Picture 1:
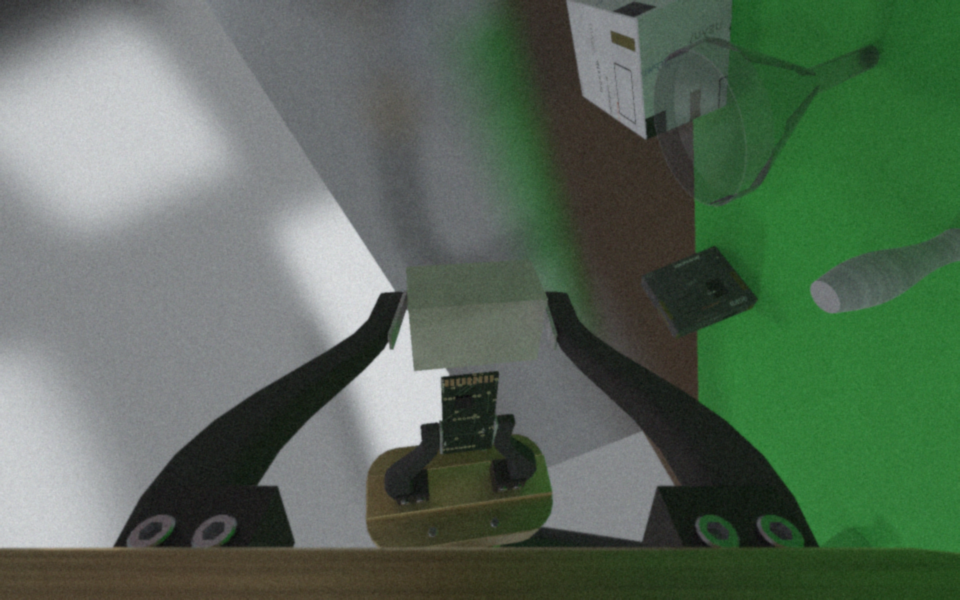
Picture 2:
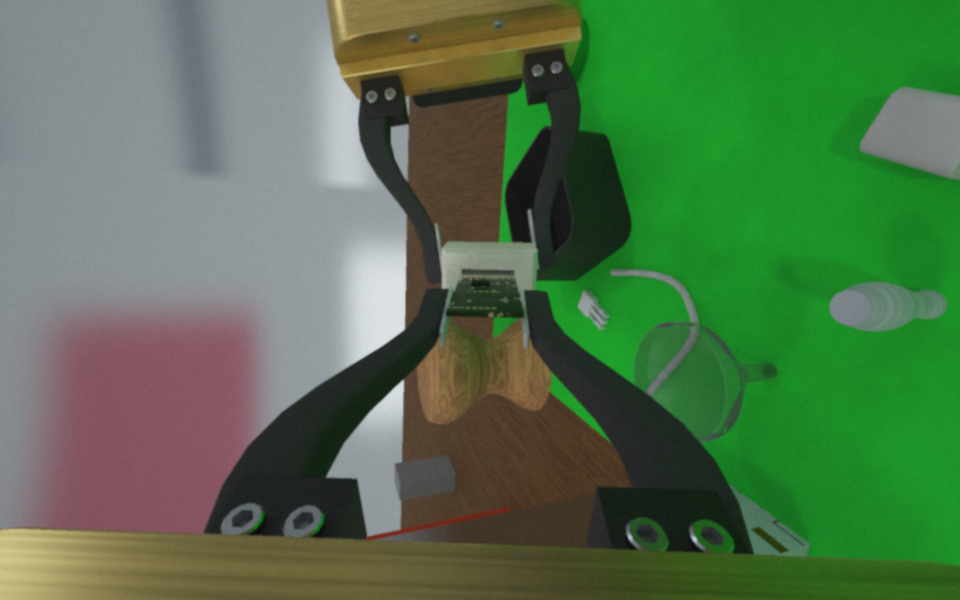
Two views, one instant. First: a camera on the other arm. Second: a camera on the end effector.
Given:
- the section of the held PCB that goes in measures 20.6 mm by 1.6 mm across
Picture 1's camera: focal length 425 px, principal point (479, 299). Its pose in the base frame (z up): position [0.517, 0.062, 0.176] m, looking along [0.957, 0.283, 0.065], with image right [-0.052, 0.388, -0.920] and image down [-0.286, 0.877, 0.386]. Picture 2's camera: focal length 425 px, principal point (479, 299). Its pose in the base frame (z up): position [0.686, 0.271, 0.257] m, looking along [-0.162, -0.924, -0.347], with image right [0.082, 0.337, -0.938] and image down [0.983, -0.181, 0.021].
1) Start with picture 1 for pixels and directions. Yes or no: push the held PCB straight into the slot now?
Yes. It's lined up and straight, so guide it straight in.
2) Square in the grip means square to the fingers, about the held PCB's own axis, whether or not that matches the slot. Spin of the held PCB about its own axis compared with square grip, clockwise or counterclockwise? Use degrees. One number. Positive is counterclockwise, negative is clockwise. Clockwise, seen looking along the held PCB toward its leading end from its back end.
0
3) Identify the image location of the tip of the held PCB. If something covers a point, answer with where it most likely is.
(470, 374)
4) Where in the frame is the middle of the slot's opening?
(470, 347)
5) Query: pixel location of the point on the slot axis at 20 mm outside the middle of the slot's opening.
(469, 386)
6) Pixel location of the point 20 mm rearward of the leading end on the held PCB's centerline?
(468, 409)
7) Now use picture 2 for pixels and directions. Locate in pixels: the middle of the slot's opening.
(488, 272)
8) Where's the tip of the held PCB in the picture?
(487, 279)
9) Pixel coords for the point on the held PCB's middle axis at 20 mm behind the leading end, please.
(486, 291)
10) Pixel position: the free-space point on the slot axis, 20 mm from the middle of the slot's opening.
(487, 282)
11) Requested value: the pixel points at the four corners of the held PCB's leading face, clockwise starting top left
(460, 276), (515, 277), (515, 281), (460, 280)
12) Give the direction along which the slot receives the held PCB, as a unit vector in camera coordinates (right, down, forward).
[0.03, -0.24, 0.97]
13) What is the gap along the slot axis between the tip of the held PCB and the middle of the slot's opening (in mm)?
13.7 mm
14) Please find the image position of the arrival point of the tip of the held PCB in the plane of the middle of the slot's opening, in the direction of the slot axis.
(488, 272)
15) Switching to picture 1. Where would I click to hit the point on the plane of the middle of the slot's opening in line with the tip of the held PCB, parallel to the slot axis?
(470, 347)
